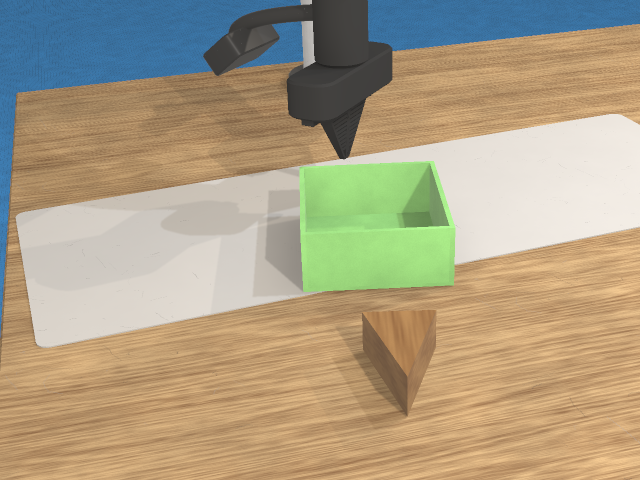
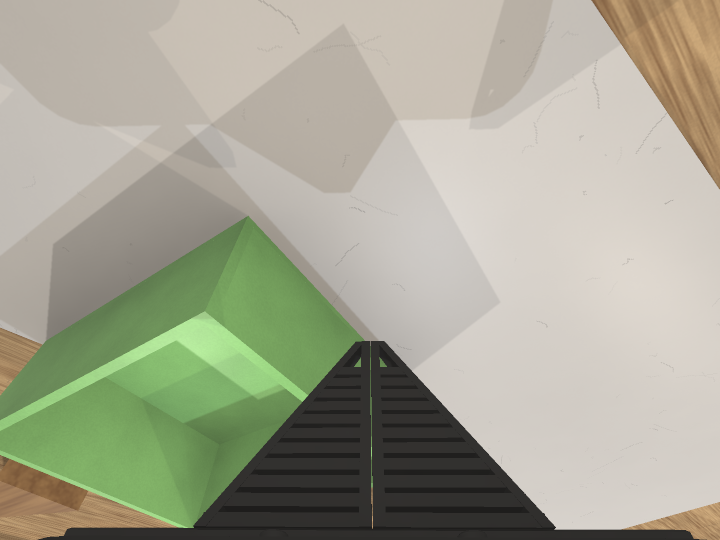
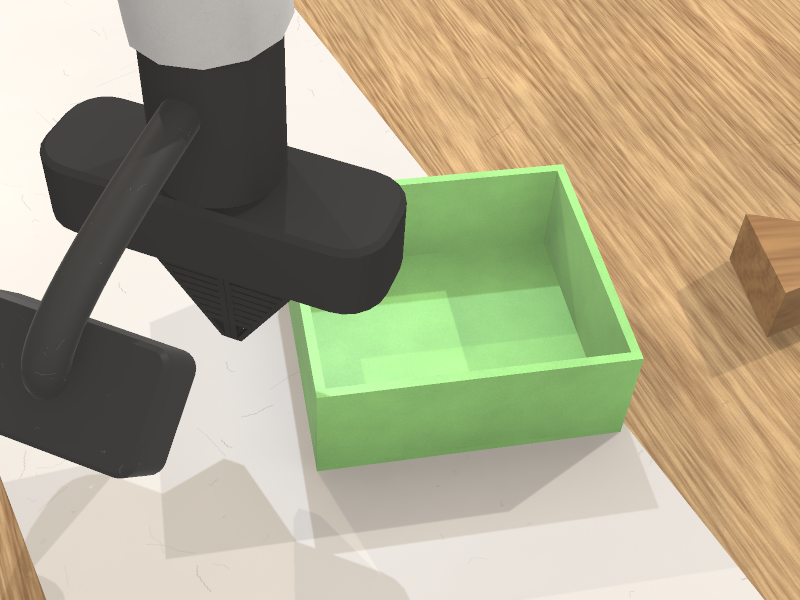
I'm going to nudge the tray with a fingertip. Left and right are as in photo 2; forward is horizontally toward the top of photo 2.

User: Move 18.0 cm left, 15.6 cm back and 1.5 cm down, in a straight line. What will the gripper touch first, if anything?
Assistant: The tray

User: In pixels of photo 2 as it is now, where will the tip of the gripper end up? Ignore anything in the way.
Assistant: [62, 496]

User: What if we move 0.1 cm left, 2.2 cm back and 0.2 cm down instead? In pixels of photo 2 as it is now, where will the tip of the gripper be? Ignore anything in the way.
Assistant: [365, 384]

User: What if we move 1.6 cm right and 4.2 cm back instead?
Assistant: [410, 419]
